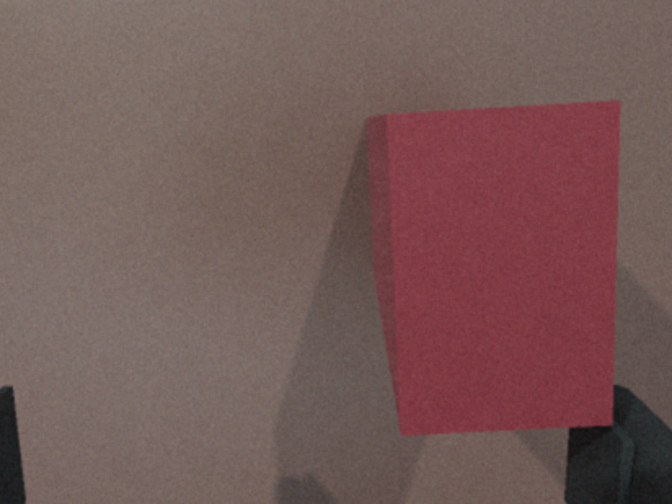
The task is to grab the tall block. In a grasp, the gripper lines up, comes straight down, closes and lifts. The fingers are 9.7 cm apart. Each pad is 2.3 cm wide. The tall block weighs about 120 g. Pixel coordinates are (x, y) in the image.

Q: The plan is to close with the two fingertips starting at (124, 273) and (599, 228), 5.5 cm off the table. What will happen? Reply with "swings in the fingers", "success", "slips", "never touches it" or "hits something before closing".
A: success
